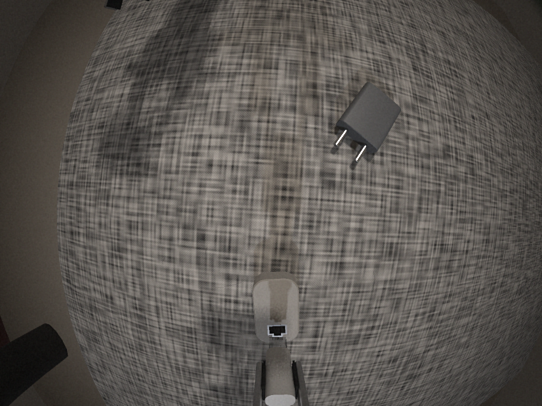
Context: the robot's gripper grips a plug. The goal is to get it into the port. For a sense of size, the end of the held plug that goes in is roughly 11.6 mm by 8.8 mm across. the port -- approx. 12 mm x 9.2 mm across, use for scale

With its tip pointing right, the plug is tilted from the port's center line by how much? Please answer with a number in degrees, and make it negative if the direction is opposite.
0
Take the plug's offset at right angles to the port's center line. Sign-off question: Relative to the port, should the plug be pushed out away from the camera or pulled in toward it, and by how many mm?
In toward the camera, 3.0 mm
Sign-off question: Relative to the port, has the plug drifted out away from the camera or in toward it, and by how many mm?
Out away from the camera, 3.0 mm
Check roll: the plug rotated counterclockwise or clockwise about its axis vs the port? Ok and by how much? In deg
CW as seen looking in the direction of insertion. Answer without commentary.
3° clockwise
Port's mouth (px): (277, 329)
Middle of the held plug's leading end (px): (277, 340)
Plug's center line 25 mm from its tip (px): (278, 362)
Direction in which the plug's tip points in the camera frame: [0.00, 0.00, 1.00]
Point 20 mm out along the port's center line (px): (278, 345)
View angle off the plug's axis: 37°
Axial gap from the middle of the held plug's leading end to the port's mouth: 9.9 mm
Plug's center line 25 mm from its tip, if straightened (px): (278, 362)
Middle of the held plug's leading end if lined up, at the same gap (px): (277, 337)
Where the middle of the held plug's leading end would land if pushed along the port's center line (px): (277, 333)
